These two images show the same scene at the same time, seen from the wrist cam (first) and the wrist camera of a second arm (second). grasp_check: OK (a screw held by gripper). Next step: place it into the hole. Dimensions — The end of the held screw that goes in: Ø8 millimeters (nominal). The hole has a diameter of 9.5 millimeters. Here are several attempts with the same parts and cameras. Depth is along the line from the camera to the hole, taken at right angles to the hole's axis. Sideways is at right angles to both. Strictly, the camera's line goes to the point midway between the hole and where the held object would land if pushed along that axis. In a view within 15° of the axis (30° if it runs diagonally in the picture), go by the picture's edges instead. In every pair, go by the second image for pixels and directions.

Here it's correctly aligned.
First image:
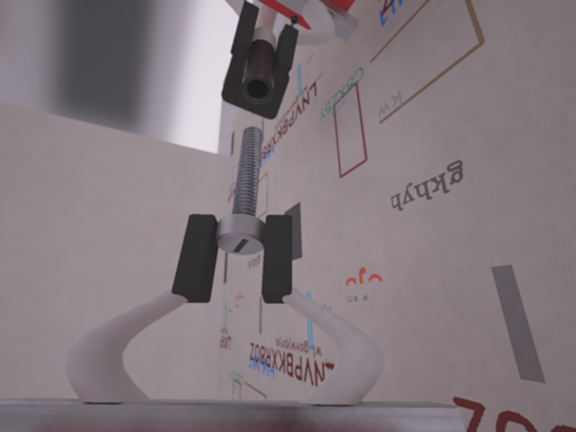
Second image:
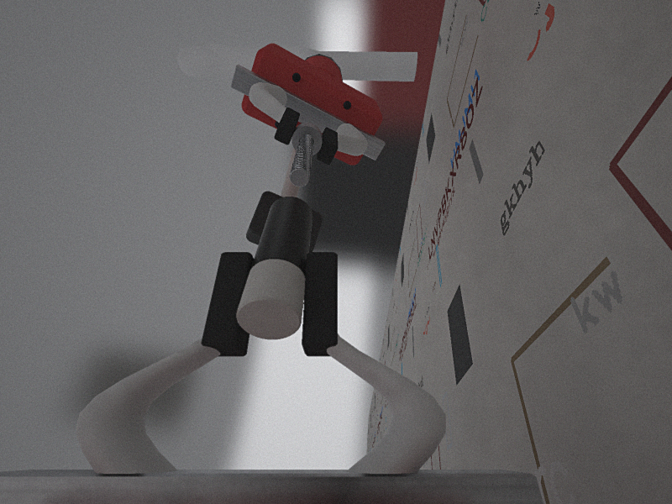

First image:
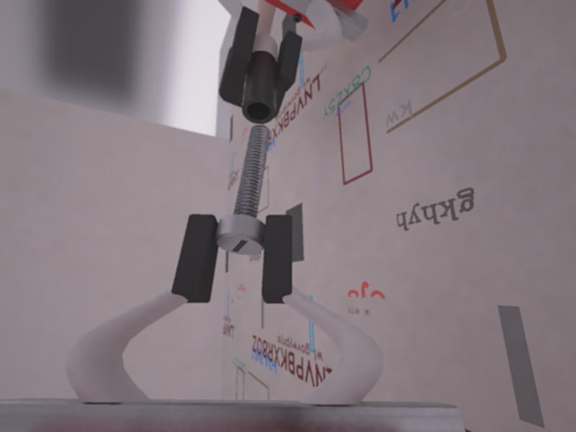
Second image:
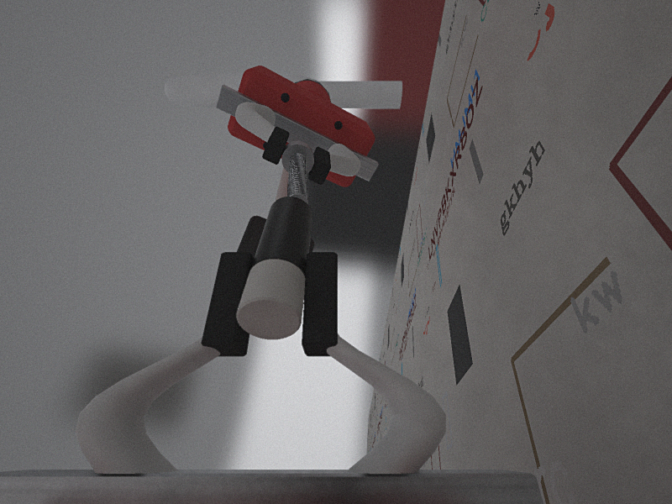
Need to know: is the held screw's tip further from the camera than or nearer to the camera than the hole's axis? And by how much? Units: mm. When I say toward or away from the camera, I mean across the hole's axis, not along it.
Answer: 2 mm further

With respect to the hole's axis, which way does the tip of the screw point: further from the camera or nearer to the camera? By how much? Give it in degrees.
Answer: 3 degrees nearer
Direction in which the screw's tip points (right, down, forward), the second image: [0.09, 0.59, -0.80]
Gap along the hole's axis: 12 mm

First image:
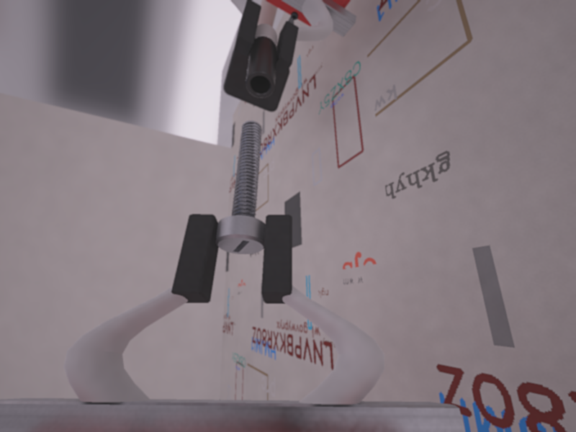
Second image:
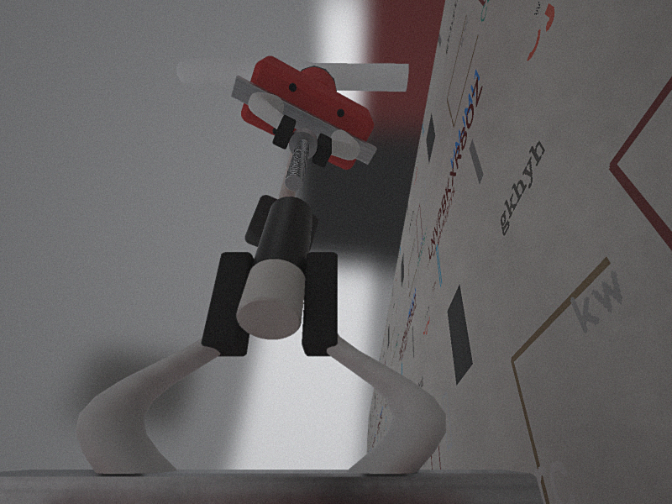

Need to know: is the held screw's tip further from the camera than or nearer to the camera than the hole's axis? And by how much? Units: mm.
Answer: 8 mm further

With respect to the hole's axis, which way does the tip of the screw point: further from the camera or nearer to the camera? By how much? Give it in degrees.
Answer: 2 degrees further
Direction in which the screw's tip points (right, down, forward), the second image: [-0.02, 0.64, -0.77]
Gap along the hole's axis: 38 mm

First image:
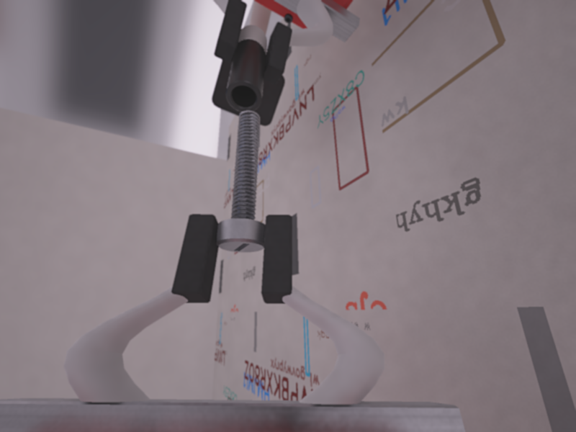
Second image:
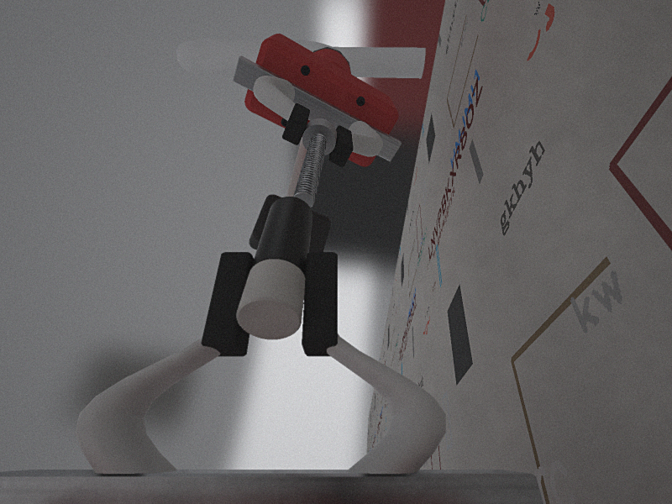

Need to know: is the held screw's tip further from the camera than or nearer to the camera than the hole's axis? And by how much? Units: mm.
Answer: 1 mm further

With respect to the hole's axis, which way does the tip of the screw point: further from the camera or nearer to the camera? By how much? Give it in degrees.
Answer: 11 degrees further
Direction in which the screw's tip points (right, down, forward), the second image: [-0.10, 0.74, -0.67]
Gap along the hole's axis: 12 mm

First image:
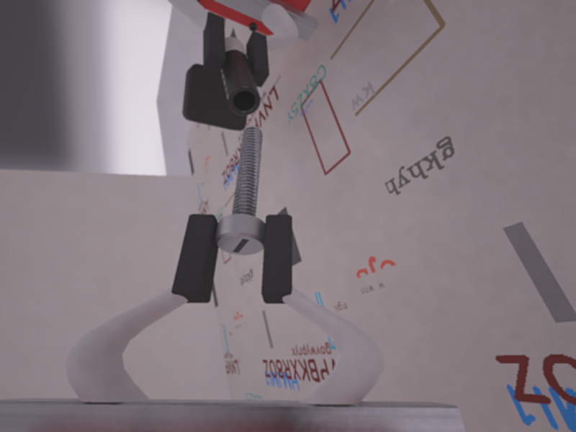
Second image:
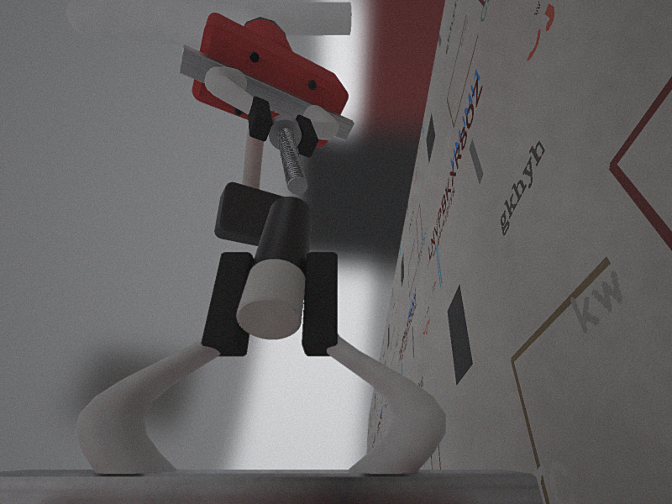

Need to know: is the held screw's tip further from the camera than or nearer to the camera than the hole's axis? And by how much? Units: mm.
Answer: 1 mm nearer

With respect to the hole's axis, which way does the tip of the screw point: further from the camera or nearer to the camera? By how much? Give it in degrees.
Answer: 4 degrees further
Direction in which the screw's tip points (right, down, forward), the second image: [0.22, 0.70, -0.68]
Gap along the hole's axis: 20 mm

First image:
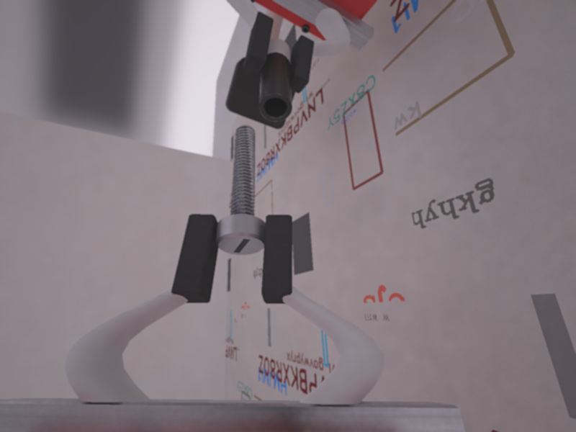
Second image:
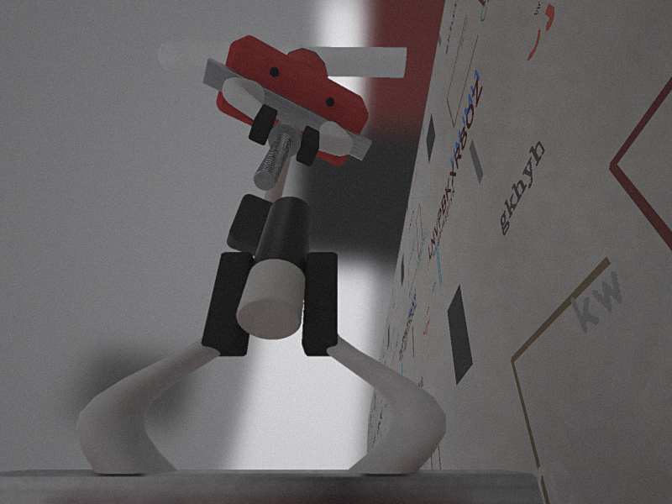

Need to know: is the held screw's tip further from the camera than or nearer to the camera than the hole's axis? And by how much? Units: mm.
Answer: 1 mm nearer
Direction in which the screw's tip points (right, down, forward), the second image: [-0.04, 0.61, -0.79]
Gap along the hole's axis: 15 mm
